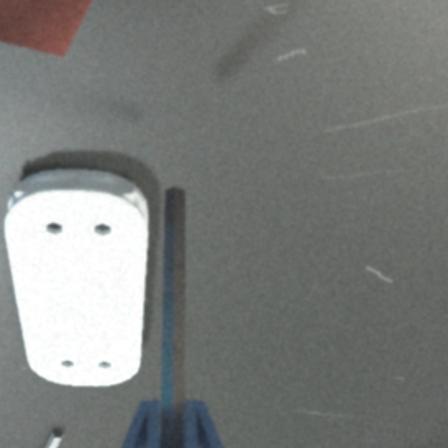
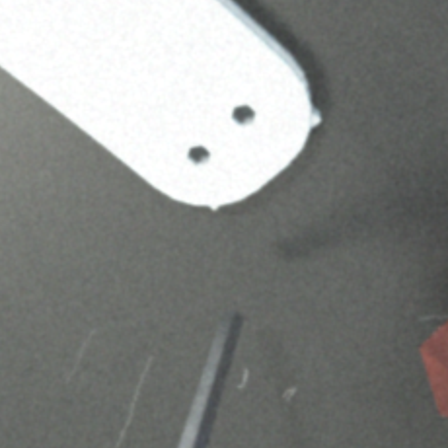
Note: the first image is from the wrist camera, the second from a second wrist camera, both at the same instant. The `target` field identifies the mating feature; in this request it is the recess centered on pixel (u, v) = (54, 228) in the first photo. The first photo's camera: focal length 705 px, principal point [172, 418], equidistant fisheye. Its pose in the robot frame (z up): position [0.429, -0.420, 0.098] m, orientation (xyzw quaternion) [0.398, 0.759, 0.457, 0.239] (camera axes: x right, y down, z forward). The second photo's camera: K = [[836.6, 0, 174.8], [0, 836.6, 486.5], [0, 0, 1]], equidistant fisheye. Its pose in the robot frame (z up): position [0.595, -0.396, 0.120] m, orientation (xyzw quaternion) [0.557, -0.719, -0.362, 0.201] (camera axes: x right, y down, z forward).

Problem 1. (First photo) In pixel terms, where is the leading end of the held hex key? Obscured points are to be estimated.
[174, 192]
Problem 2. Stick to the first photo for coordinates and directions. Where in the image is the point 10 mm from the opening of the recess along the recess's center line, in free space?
[49, 261]
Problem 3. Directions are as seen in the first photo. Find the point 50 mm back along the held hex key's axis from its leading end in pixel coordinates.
[172, 437]
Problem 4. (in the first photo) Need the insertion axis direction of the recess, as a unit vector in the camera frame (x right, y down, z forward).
[0.00, -0.88, 0.47]
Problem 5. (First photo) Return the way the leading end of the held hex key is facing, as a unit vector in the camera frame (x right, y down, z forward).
[0.01, -0.94, 0.35]
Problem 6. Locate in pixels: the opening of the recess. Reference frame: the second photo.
[243, 115]
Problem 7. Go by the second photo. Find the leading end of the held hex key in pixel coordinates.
[232, 318]
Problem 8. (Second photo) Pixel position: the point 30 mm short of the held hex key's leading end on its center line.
[201, 418]
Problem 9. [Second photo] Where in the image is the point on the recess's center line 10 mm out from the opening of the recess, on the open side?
[240, 139]
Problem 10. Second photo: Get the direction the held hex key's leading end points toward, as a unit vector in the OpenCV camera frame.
[0.21, -0.67, 0.71]
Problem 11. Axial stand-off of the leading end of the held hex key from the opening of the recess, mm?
11 mm
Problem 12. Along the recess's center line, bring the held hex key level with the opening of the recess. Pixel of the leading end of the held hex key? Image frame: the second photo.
[236, 283]
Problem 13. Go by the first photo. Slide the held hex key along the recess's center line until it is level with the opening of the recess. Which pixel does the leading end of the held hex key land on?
[174, 154]
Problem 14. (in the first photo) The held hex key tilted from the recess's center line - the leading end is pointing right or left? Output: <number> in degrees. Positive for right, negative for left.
0
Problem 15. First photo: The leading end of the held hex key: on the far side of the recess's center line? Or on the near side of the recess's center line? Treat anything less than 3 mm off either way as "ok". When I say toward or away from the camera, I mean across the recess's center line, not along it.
Near side
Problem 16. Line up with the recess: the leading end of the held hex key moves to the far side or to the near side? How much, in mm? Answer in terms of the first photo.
Far side, 25 mm
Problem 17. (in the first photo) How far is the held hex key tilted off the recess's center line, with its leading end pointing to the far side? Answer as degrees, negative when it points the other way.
-8
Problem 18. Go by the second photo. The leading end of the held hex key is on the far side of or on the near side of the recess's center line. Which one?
Far side
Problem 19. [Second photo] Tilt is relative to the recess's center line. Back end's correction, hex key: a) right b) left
a
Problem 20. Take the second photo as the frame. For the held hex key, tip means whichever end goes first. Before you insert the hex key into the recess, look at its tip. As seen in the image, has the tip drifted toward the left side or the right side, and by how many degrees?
The right side, 6 degrees
